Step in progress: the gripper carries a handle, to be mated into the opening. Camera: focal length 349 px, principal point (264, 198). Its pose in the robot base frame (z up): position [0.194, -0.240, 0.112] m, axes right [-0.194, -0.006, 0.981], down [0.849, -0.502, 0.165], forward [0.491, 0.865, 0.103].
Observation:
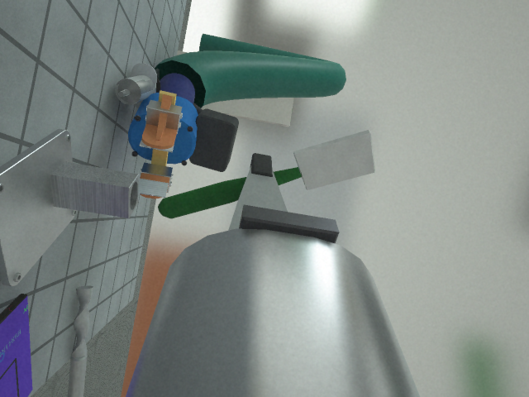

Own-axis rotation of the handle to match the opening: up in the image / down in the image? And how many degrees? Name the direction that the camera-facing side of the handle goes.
20 degrees up
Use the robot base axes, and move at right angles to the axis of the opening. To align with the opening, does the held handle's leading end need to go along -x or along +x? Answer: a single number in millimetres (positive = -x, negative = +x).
-5.9
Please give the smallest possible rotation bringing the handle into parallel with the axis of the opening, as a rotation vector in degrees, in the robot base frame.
[-3, 30, 0]
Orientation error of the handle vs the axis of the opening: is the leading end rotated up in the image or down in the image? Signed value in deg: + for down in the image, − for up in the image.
23
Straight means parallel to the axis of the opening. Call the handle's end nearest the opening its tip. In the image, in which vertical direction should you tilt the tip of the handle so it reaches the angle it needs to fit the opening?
Up
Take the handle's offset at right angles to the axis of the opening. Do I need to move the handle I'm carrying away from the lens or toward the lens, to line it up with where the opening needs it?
I need to move it away from the lens.
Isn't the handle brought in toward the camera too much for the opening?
Yes
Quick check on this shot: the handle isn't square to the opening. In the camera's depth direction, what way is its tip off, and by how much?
Away from the camera, 20°
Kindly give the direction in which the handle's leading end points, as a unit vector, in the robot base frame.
[0.49, 0.05, -0.87]
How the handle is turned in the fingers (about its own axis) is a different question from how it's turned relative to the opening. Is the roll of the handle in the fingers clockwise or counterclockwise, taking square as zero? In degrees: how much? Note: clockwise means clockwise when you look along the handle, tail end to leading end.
21 degrees counterclockwise
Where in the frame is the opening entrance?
(134, 195)
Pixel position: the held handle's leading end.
(161, 210)
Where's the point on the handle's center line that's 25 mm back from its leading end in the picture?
(199, 199)
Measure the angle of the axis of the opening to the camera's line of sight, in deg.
76
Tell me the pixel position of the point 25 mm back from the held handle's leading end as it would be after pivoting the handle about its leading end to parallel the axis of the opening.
(203, 216)
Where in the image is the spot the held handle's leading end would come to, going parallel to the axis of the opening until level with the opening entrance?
(123, 204)
